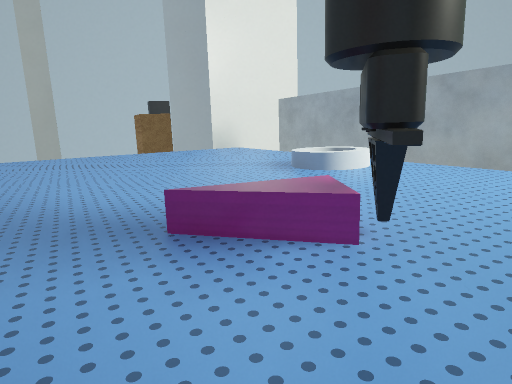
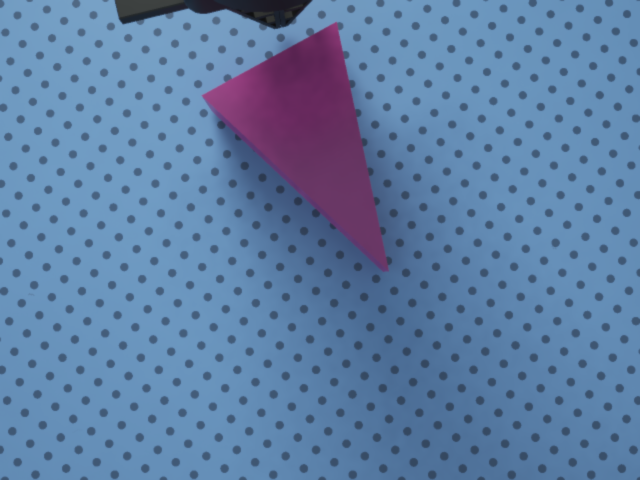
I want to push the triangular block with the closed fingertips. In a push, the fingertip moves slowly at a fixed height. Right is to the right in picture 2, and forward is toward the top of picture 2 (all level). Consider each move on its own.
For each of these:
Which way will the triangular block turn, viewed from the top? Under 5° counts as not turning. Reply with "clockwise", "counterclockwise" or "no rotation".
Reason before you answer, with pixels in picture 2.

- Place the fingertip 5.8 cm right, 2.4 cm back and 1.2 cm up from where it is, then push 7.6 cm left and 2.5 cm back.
Center of mass: [309, 135]
Path: [407, 63] to [237, 119]
Looking along the push, its line passes 1.6 cm right of the center of mass.
Pushing on the right turns it counterclockwise.
Answer: counterclockwise

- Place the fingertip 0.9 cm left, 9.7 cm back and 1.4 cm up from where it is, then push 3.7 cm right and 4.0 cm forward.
Center of mass: [309, 135]
Path: [255, 226] to [340, 136]
Looking along the push, its line passes 1.2 cm right of the center of mass.
Pushing on the right turns it counterclockwise.
Answer: counterclockwise

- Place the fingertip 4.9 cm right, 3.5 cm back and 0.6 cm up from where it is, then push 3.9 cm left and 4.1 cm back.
Center of mass: [309, 135]
Path: [385, 92] to [300, 182]
Looking along the push, its line passes 1.2 cm left of the center of mass.
Pushing on the left turns it clockwise.
Answer: clockwise

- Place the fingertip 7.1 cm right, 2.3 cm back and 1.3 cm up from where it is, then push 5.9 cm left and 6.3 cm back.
Center of mass: [309, 135]
Path: [437, 59] to [303, 200]
Looking along the push, its line passes 1.9 cm left of the center of mass.
Pushing on the left turns it clockwise.
Answer: clockwise

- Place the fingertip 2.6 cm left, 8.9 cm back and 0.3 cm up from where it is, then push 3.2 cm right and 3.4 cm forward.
Center of mass: [309, 135]
Path: [222, 210] to [292, 136]
Looking along the push, its line passes 0.6 cm left of the center of mass.
Pushing on the left turns it clockwise.
Answer: clockwise

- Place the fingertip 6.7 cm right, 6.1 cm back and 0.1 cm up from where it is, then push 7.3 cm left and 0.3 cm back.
Center of mass: [309, 135]
Path: [424, 150] to [266, 157]
Looking along the push, its line passes 0.8 cm left of the center of mass.
Pushing on the left turns it clockwise.
Answer: clockwise

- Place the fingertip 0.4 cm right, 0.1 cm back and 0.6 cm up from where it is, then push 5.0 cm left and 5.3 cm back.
Center of mass: [309, 135]
Path: [288, 19] to [178, 133]
Looking along the push, its line passes 4.4 cm right of the center of mass.
Pushing on the right turns it counterclockwise.
Answer: counterclockwise

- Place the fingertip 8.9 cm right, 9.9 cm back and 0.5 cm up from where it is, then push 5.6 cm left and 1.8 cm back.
Center of mass: [309, 135]
Path: [476, 232] to [352, 271]
Looking along the push, its line passes 6.5 cm left of the center of mass.
Pushing on the left turns it clockwise.
Answer: clockwise
